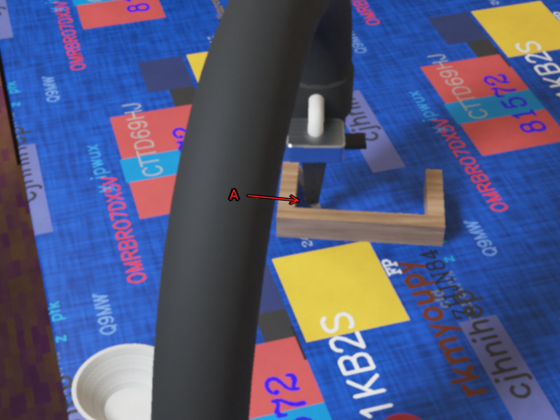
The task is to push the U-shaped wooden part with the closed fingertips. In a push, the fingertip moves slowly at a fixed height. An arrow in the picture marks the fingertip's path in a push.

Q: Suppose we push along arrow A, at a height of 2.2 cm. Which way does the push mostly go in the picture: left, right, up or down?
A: right

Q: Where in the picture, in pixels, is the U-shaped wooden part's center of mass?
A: [360, 212]

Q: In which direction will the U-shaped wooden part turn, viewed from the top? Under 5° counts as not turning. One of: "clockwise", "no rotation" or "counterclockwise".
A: no rotation
